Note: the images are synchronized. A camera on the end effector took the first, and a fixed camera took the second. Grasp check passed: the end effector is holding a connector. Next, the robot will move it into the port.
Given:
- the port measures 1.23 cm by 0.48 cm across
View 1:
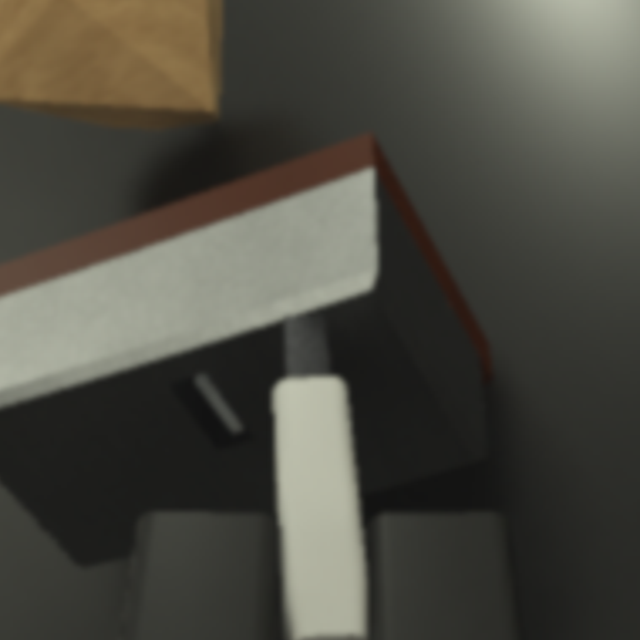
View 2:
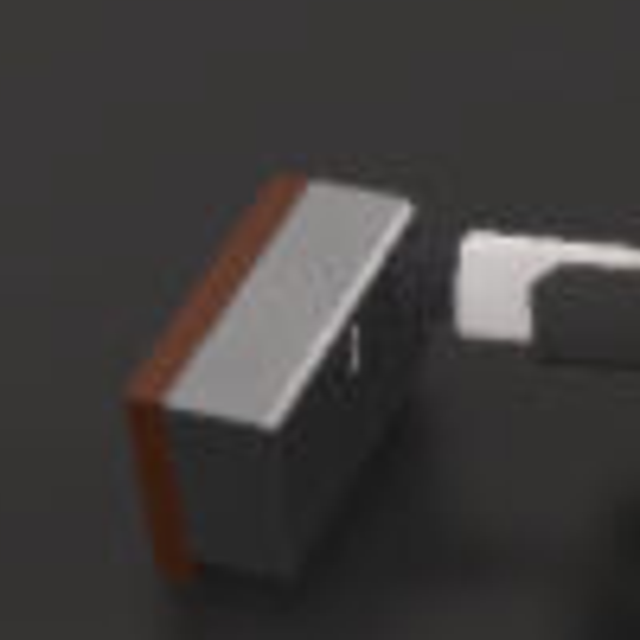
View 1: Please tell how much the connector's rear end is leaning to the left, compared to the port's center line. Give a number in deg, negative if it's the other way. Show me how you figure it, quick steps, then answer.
Tip at [304, 355]
30 mm back along its center line: [320, 565]
If it were straight, that would be at [299, 580]
The difference has a component of 20.1 px to the right
At about 10.73 px/mm, that's 20.1 / 10.73 = 1.9 mm
Its rear end leans asin(1.9 / 30) = 4° that way, so its tip points to the left
So: -4
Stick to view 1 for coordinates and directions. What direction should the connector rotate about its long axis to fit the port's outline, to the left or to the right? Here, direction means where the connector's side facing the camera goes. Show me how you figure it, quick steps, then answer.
Across its tip, its midline runs from [283, 356] to [325, 354]
Matched to the port, that would run from [285, 362] to [323, 348]
So it's rolled about 25° to the right
So: Left
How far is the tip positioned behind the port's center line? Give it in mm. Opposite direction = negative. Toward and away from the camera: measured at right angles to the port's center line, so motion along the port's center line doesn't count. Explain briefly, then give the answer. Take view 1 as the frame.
View 1: tip at [304, 355], port at [212, 412]
View 2: tip at [395, 276], port at [360, 352]
Let g be the gap along the axis, d the offset away from view 1's camera, and s the offset to the right in view 1
s ≈ 9.8 mm
In view 1 it looks -6.9 mm out along the axis: 0.74 g + 0.67 d - 0.03 s = -6.9
In view 2 it looks -13.2 mm across the axis (down is positive): 0.96 d - 0.29 s = -13.2
Solving: g = 0.8 mm, d = -10.8 mm
So: -10.8
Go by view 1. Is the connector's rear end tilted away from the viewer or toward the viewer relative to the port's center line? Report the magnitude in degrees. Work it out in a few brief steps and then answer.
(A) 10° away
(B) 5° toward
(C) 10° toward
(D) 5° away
If it were straight, the connector would be seen about 46° from end-on
It's seen about 41° from end-on
Its rear end leans 46 - 41 = 5° toward the viewer, so its tip points away from the viewer
So: B
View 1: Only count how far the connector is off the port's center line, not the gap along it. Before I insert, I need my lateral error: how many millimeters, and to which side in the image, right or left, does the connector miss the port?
9.8 mm, right
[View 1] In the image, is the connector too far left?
No
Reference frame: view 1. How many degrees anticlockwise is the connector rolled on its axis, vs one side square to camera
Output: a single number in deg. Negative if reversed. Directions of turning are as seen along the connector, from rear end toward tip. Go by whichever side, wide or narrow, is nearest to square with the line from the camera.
-3
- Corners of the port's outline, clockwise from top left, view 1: [167, 384], [205, 372], [255, 439], [217, 450]
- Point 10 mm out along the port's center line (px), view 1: [206, 479]
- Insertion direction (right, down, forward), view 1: [0.05, -0.54, 0.84]
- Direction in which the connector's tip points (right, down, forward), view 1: [-0.01, -0.47, 0.88]
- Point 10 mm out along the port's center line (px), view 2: [417, 364]
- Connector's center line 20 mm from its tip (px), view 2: [512, 288]
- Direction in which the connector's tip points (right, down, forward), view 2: [-0.98, -0.09, 0.18]
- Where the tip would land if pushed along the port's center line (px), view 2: [391, 276]
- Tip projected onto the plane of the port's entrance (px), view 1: [304, 350]
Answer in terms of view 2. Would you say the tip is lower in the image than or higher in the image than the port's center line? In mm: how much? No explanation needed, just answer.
Higher, 13.1 mm
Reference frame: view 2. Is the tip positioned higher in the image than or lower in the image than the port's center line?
Higher
